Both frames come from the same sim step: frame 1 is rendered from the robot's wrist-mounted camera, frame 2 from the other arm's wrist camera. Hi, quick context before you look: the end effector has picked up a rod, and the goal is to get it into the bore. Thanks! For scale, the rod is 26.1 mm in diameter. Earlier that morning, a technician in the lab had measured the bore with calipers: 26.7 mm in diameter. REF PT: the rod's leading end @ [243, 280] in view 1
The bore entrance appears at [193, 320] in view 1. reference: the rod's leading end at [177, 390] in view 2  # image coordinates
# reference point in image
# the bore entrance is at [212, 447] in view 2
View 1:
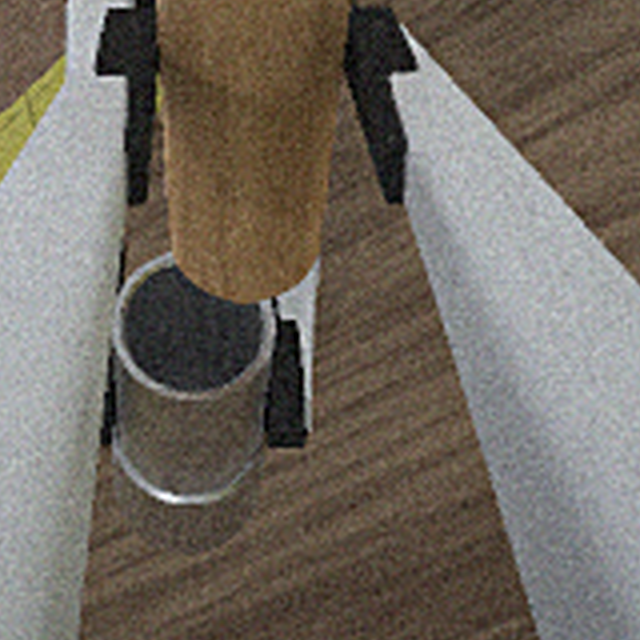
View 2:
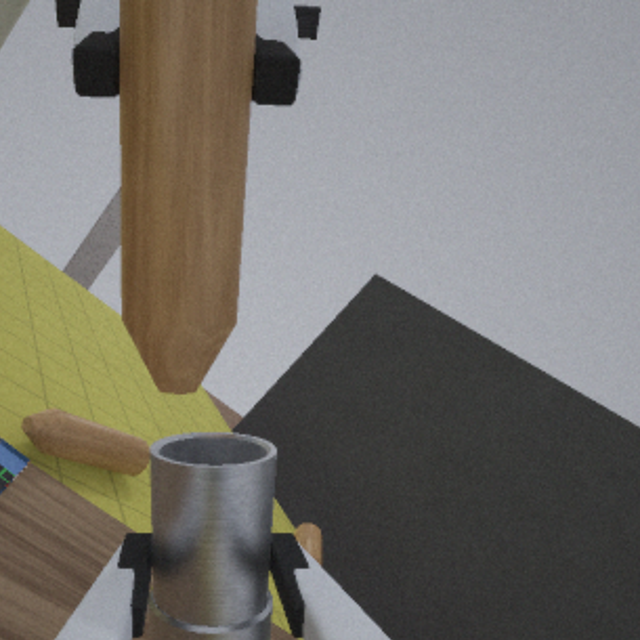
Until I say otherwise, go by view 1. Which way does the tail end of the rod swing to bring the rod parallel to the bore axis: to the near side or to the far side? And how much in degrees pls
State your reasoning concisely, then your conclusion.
If it were straight, the rod would be seen about 32° from end-on
It's seen about 31° from end-on
Its tail end leans 32 - 31 = 1° to the near side, so its leading end points to the far side
Answer: far side, 1°
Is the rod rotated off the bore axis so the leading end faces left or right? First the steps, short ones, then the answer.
Leading end at [243, 280]
50 mm back along its center line: [249, 102]
If it were straight, that would be at [260, 99]
The difference has a component of 11.5 px left
At about 6.68 px/mm, that's 11.5 / 6.68 = 1.7 mm
Its tail end leans asin(1.7 / 50) = 2° that way, so its leading end points right
Answer: right
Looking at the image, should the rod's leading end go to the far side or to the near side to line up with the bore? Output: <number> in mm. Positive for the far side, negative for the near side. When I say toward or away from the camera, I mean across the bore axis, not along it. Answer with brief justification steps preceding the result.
View 1: leading end at [243, 280], bore at [193, 320]
View 2: leading end at [177, 390], bore at [212, 447]
Let g be the gap along the axis, d the offset away from view 1's camera, and s the offset to the right in view 1
s ≈ 8.6 mm
In view 1 it looks 7.2 mm out along the axis: 0.49 g + 0.87 d - 0.04 s = 7.2
In view 2 it looks 13.3 mm out along the axis: 0.96 g - 0.28 d + 0.01 s = 13.3
Solving: g = 14.0 mm, d = 0.8 mm
Answer: -0.8
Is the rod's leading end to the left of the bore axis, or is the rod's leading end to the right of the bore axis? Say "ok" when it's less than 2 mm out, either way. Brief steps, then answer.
Leading end at [243, 280], bore at [193, 320]
Gap along the axis ≈ 14.0 mm
Pushed straight in, it lands at [239, 320]
Its miss has a component of 45.4 px right
Scale that way ≈ 5.25 px/mm
Offset = 45.4 / 5.25 = 8.6 mm
Answer: right
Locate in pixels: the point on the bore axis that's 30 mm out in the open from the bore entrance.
[197, 230]
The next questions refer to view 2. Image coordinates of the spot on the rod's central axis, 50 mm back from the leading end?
[184, 144]
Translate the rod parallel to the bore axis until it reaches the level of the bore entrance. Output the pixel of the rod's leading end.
[177, 448]
